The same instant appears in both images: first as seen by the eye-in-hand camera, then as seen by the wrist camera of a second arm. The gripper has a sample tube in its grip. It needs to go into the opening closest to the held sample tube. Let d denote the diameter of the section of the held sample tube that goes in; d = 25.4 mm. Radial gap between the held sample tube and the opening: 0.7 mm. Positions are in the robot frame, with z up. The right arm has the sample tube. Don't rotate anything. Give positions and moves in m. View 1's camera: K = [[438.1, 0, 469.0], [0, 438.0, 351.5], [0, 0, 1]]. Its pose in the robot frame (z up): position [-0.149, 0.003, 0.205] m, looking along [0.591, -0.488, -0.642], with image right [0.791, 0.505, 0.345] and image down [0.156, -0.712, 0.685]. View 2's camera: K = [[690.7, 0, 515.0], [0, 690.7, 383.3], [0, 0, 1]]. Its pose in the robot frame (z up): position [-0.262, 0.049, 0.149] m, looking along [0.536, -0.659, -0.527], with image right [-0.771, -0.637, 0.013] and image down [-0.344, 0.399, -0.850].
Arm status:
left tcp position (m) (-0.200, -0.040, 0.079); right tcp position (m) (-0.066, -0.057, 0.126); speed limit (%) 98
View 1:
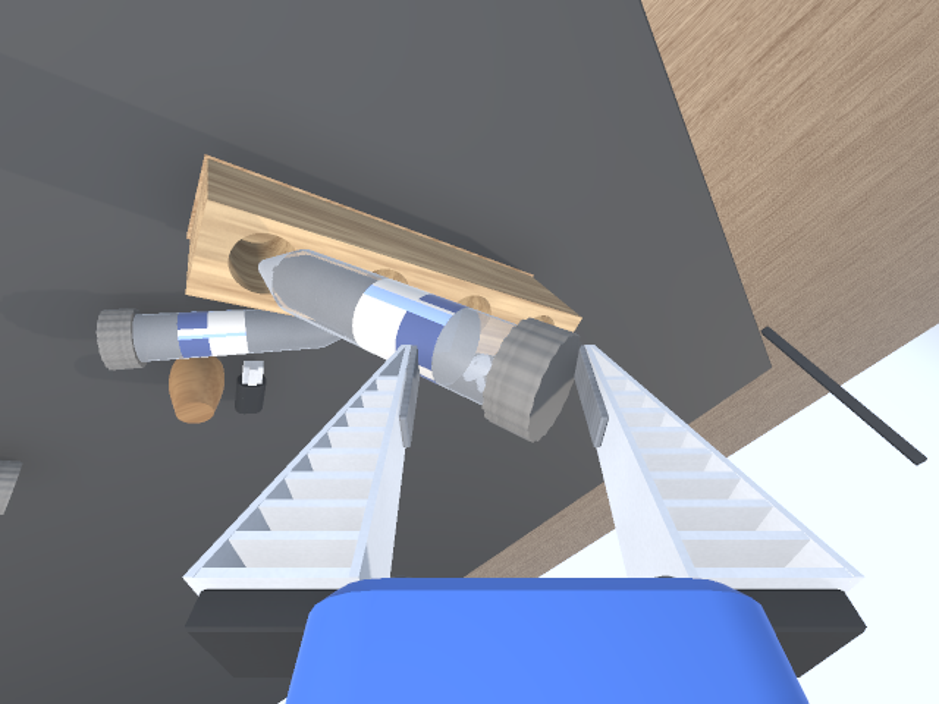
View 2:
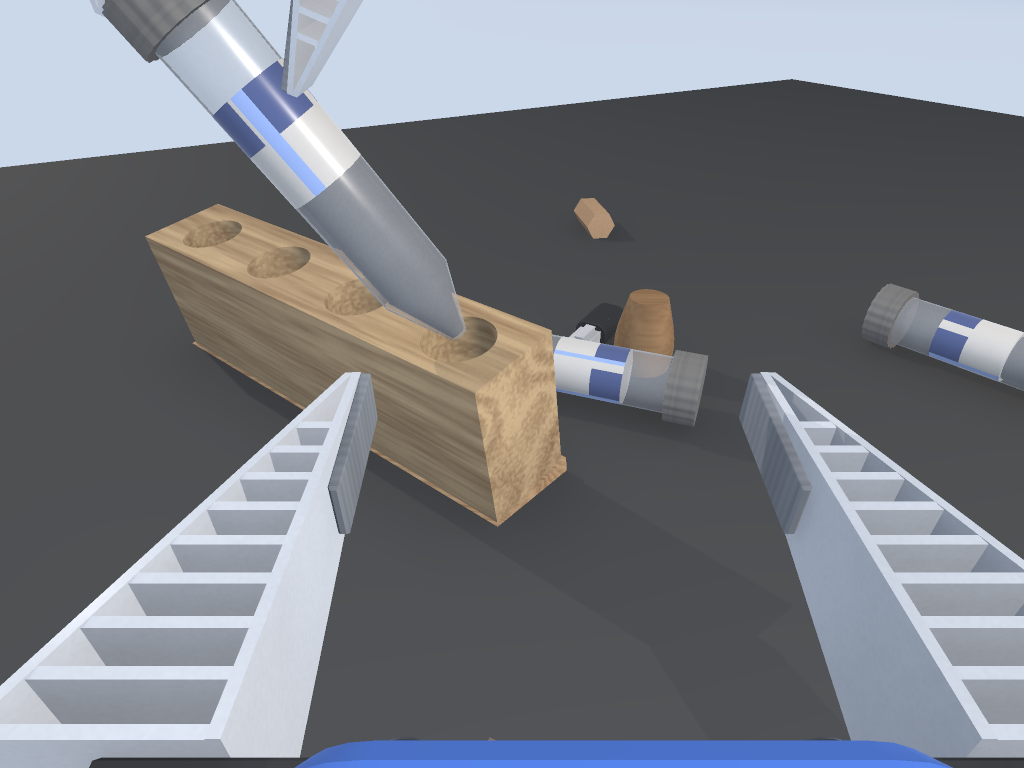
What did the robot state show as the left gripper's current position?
(-0.200, -0.040, 0.079)

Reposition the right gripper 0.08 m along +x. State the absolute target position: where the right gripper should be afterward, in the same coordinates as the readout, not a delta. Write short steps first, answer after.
Now at (-0.066, -0.057, 0.126)
Move by (0.080, 0.000, 0.000)
x: -0.066 + 0.080 = 0.014
y: -0.057 + 0.000 = -0.057
z: 0.126 + 0.000 = 0.126
Final answer: (0.014, -0.057, 0.126)
